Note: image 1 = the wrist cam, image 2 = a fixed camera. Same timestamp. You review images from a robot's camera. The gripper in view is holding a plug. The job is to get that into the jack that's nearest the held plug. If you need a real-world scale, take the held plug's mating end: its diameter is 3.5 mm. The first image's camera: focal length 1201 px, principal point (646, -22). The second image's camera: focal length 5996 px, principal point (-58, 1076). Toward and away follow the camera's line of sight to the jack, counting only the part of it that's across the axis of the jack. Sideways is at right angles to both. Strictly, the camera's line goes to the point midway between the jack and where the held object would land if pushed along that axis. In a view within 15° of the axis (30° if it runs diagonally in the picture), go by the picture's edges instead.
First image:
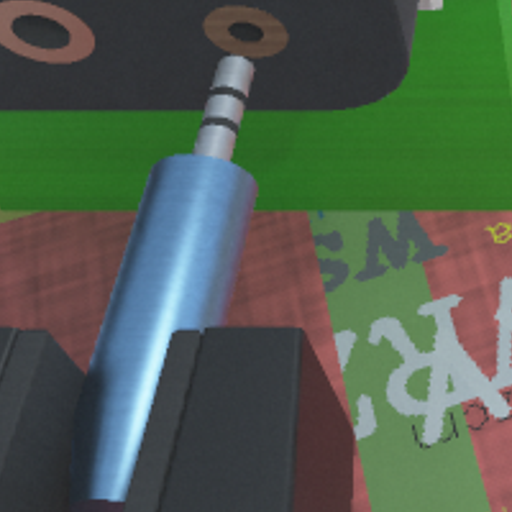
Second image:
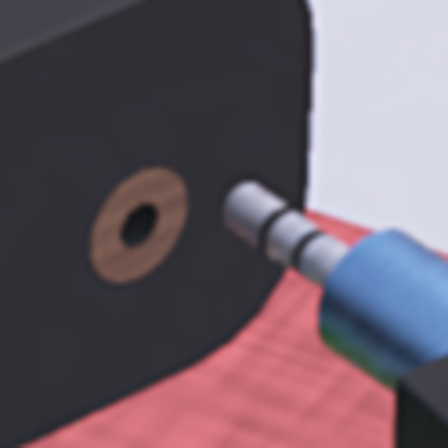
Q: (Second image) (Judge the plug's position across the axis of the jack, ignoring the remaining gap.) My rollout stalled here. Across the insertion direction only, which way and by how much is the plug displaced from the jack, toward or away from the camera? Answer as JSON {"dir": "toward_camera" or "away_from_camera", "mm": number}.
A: {"dir": "toward_camera", "mm": 2.1}

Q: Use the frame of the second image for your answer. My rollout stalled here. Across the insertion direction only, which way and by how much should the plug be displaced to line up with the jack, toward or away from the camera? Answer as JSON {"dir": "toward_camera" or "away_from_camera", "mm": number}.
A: {"dir": "away_from_camera", "mm": 2.1}

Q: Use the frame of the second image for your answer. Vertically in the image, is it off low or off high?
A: High

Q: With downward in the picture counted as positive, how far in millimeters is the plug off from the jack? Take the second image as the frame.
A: -5.2 mm

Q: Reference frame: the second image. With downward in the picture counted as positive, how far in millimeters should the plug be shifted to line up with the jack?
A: +5.2 mm
